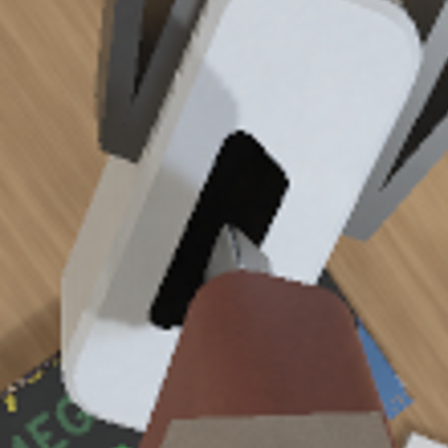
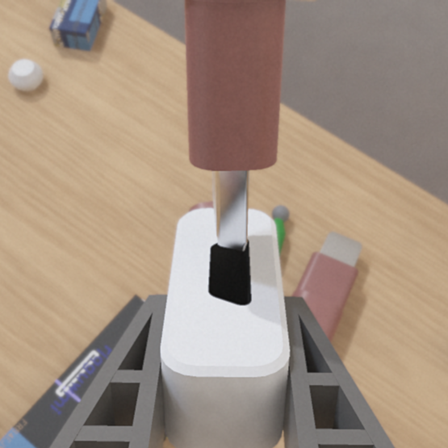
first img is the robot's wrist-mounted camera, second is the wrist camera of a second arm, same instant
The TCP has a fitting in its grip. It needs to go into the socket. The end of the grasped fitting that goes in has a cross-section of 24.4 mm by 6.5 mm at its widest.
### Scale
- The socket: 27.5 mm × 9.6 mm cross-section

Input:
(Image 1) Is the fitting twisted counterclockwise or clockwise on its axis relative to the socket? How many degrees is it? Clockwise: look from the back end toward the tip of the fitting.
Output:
4 degrees counterclockwise
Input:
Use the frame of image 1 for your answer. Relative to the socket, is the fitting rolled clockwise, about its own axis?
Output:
no
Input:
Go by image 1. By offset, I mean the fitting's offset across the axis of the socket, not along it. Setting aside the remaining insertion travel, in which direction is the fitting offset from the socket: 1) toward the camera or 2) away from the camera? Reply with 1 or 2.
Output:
2
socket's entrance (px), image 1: [222, 240]
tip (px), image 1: [216, 309]
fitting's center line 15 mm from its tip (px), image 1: [230, 376]
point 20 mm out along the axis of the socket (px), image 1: [239, 323]
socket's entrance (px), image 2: [229, 268]
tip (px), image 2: [228, 226]
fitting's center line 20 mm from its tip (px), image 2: [229, 145]
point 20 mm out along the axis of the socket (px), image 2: [231, 191]
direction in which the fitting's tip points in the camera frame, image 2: [-0.01, 0.84, 0.54]
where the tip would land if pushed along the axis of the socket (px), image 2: [227, 256]
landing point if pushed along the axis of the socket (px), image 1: [210, 275]
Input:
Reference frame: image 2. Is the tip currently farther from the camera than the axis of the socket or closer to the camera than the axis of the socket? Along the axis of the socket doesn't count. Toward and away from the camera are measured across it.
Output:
farther
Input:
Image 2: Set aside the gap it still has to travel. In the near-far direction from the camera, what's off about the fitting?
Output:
It's too far from the camera.
